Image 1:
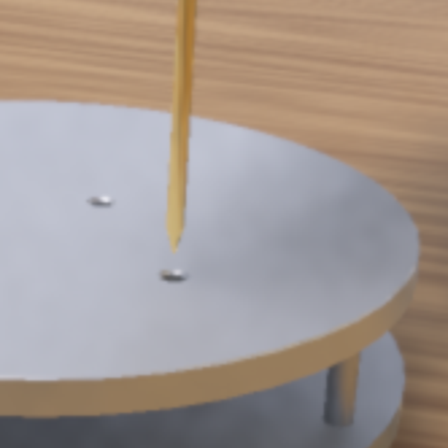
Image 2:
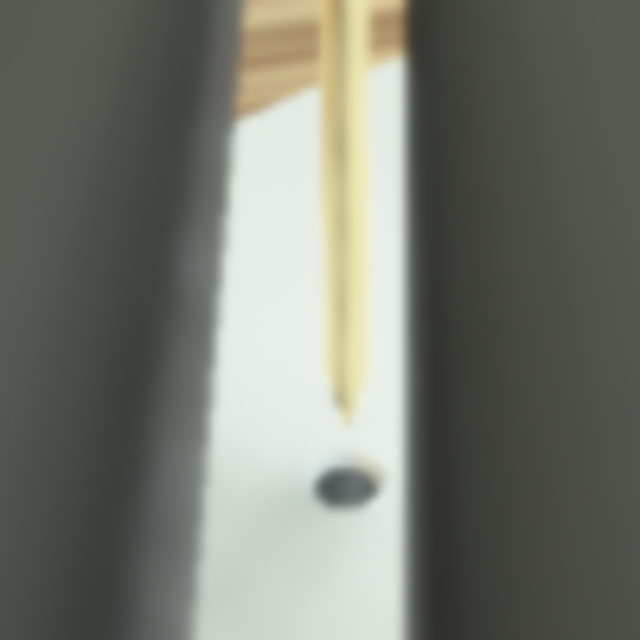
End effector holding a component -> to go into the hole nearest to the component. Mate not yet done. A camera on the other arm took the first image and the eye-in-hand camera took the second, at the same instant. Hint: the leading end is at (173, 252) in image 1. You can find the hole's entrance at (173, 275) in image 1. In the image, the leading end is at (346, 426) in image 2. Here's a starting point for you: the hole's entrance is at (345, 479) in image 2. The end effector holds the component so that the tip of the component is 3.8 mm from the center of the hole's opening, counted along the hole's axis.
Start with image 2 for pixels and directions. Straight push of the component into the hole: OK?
Yes. It's lined up and straight, so guide it straight in.
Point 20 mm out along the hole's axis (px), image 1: (179, 154)
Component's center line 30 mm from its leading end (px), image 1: (183, 65)
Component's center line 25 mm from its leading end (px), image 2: (344, 69)
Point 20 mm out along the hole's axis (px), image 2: (343, 199)
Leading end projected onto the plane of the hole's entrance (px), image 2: (347, 479)
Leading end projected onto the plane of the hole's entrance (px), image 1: (172, 275)
